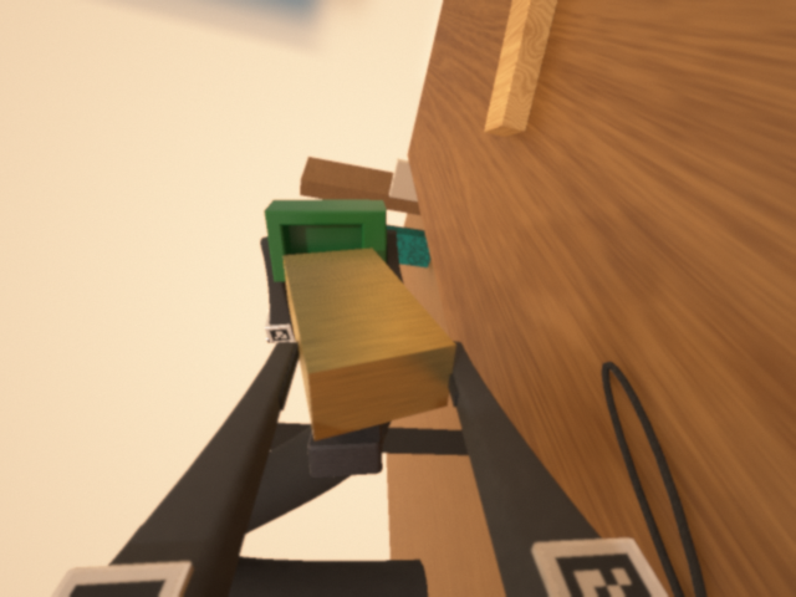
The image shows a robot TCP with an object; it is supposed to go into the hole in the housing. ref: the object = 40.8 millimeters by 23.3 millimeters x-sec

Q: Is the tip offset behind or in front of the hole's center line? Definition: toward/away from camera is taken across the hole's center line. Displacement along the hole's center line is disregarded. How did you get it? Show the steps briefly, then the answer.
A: Tip at (330, 275), hole at (324, 246)
Gap along the axis ≈ 25.7 mm
Pushed straight in, it lands at (332, 255)
Its miss has a component of 6.8 px away from the viewer
Scale that way ≈ 1.75 px/mm
Offset = 6.8 / 1.75 = 3.9 mm
Final answer: Behind

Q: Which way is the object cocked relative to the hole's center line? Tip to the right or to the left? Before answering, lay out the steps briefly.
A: Tip at (330, 275)
50 mm back along its center line: (356, 330)
If it were straight, that would be at (324, 334)
The difference has a component of 31.8 px to the right
At about 2.88 px/mm, that's 31.8 / 2.88 = 11.0 mm
Its tail end leans asin(11.0 / 50) = 13° that way, so its tip points to the left
Final answer: Left

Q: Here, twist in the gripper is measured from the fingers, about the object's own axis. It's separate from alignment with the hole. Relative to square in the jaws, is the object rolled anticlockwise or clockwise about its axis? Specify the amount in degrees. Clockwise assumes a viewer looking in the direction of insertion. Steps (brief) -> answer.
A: Across its tip, its midline runs from (285, 279) to (371, 270)
Square in the fingers, that would run from (285, 279) to (371, 270)
So it's rolled about 0°
Final answer: 0°

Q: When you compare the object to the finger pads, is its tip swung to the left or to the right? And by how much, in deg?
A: Left, 17°

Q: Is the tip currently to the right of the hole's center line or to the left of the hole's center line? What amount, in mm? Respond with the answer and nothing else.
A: Right, 5.1 mm

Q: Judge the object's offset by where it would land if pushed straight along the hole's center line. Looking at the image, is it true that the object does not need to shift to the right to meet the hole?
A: Yes
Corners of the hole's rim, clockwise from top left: (281, 225), (362, 225), (363, 266), (286, 268)
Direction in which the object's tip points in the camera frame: [-0.35, -0.43, 0.83]
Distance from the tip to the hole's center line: 6.4 mm
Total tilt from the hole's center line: 13°
